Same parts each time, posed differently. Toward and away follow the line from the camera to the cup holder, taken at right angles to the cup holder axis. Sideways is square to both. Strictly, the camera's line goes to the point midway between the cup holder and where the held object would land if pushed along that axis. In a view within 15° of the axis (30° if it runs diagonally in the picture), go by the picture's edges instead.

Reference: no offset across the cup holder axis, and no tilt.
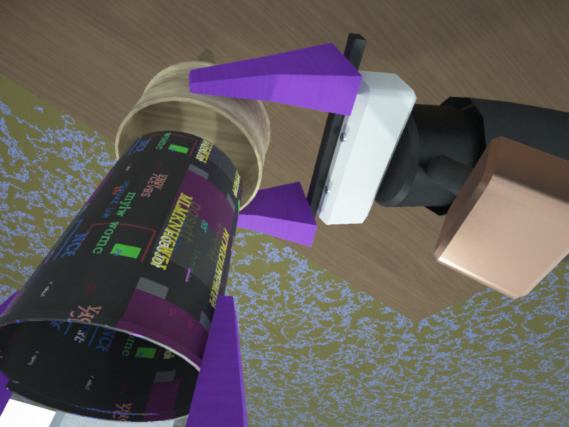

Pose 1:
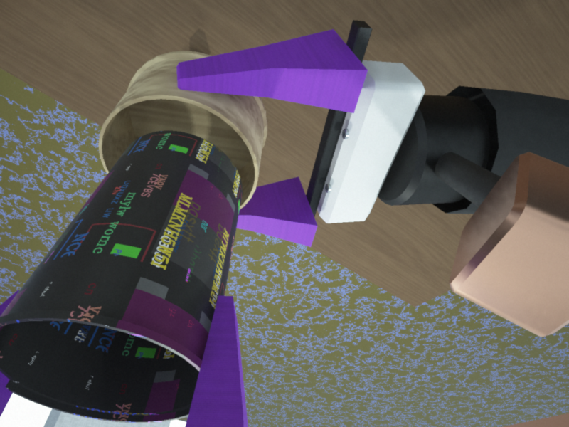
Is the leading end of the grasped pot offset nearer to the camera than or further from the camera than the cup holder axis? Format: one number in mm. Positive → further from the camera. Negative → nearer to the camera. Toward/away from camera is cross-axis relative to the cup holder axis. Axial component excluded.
5
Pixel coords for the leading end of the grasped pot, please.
[182, 185]

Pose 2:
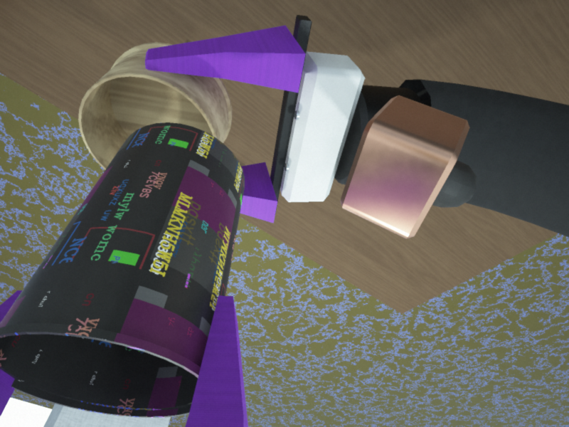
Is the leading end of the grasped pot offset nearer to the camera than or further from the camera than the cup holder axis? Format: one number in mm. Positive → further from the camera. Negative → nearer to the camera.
-15
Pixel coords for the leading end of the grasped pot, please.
[183, 176]

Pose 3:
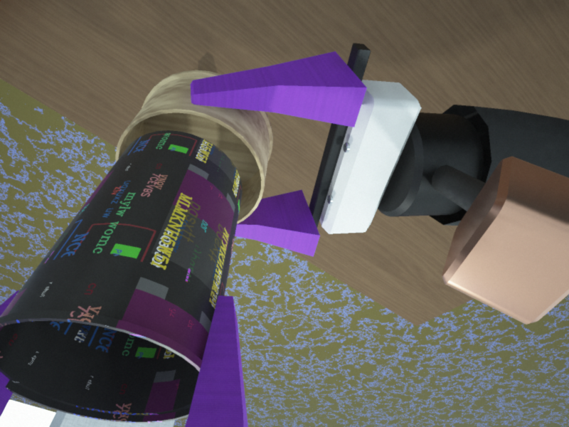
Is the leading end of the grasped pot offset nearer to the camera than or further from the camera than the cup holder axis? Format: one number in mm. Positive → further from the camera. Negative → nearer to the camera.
-2
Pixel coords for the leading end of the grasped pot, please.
[182, 184]

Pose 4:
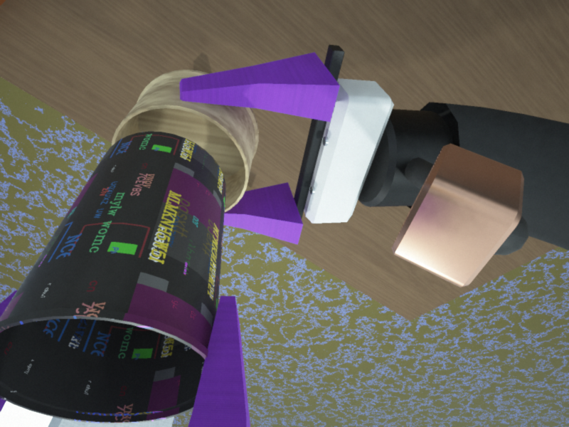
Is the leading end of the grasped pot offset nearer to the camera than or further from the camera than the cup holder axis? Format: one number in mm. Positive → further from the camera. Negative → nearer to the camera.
-6
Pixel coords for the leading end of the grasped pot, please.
[165, 185]

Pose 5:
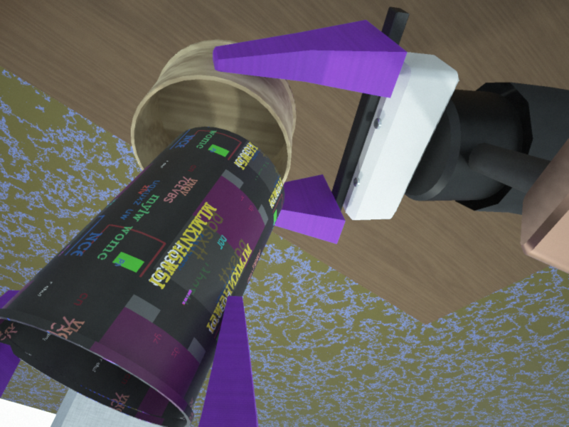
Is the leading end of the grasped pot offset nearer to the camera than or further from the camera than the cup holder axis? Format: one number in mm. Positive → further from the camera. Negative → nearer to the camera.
6
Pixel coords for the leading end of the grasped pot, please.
[225, 182]

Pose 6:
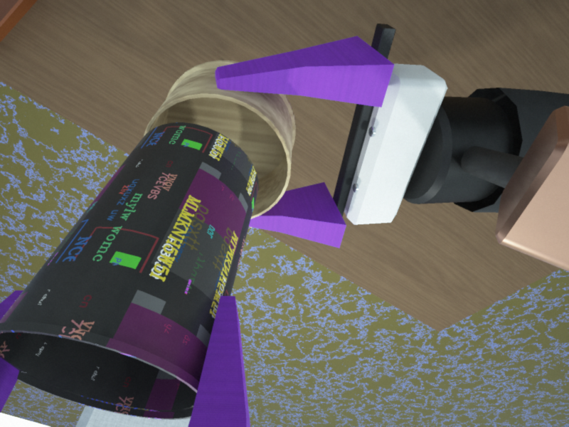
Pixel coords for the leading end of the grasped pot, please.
[197, 176]

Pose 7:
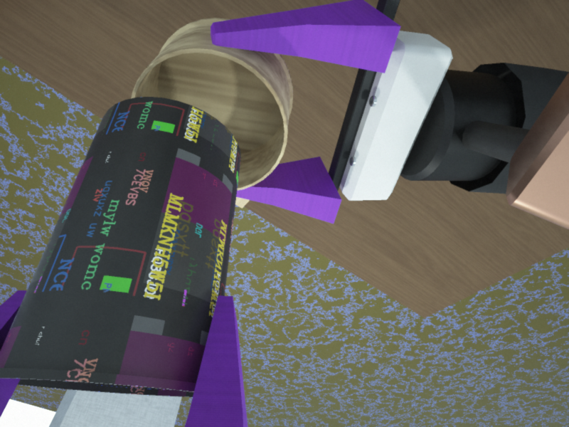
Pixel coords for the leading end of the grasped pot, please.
[173, 148]
